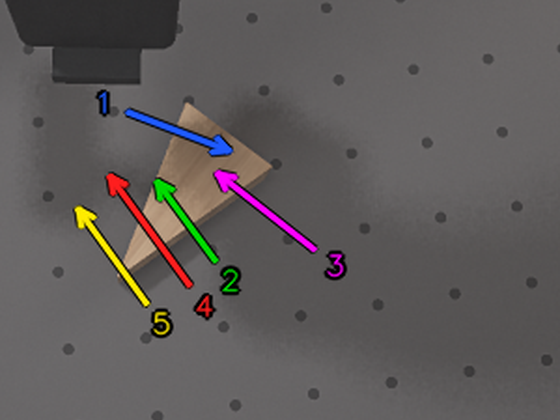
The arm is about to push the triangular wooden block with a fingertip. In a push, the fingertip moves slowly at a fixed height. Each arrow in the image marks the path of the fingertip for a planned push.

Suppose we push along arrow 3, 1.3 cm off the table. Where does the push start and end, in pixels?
From [313, 249] to [218, 173]

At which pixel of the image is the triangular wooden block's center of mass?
[190, 187]

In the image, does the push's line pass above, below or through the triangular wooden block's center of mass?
Above it

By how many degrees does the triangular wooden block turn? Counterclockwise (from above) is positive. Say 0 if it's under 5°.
28
